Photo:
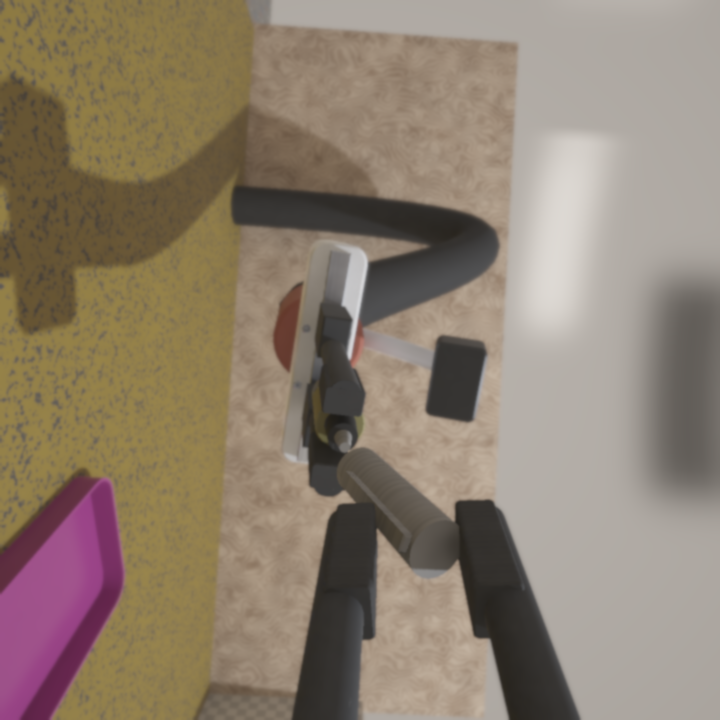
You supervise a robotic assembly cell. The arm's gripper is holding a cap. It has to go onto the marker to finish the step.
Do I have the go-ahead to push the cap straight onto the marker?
Not yet. Swing the cap's tail end 17 degrees left, pivoting on its leading end. Move the cap 0.003 m left and 0.001 m toward the camera. Then guide it straight on.
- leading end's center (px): (358, 469)
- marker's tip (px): (345, 447)
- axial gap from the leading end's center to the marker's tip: 0.015 m
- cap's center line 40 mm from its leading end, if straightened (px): (377, 547)
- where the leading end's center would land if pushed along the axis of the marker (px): (353, 449)
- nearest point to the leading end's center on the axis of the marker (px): (349, 467)
